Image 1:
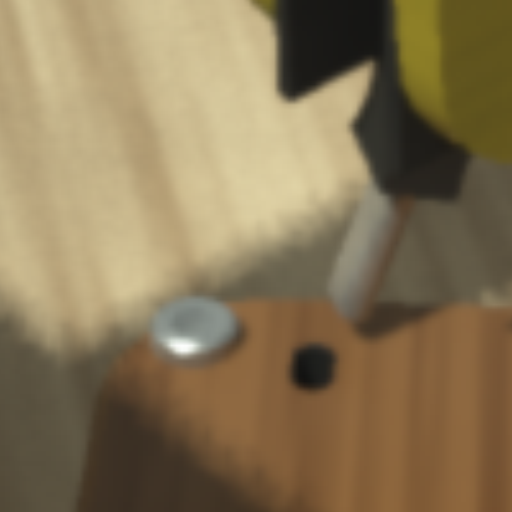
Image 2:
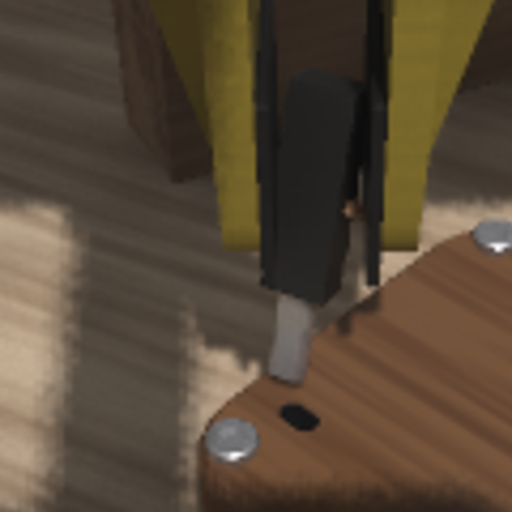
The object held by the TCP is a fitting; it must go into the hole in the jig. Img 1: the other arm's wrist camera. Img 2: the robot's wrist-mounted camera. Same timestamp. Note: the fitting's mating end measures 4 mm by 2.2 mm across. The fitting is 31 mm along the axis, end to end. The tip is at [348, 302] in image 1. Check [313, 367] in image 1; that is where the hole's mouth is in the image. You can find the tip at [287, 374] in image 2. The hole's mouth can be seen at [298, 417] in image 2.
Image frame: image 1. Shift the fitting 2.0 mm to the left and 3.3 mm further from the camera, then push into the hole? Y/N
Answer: No. That move goes the wrong way. Swing the fitting's rear end 17 degrees to the left and 3 degrees nearer to the camera, pivoting on its tip. Roll it 18 degrees clockwise, as seen from its rear end. Move the fitting 2.0 mm to the left and 3.3 mm nearer to the camera. Then guide it straight in.
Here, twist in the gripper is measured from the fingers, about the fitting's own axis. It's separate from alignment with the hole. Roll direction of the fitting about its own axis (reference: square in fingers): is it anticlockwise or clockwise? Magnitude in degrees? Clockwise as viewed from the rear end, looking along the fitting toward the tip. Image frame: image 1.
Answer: Unclear from this view: probably between 29 degrees clockwise and 1 degree clockwise. A closer look or another angle would help.
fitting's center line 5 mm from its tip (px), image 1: [375, 234]
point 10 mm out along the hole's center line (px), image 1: [314, 228]
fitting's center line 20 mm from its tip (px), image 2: [315, 191]
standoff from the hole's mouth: 2.3 mm
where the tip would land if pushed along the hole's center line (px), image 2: [287, 390]
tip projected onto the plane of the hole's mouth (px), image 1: [347, 333]
